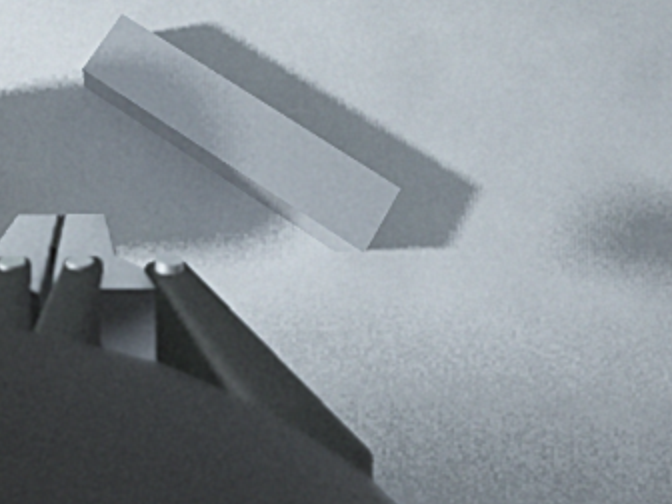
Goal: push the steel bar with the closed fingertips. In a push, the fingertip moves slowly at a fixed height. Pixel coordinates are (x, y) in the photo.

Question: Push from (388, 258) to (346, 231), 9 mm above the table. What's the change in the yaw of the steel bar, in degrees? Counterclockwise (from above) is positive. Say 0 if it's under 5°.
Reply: 0
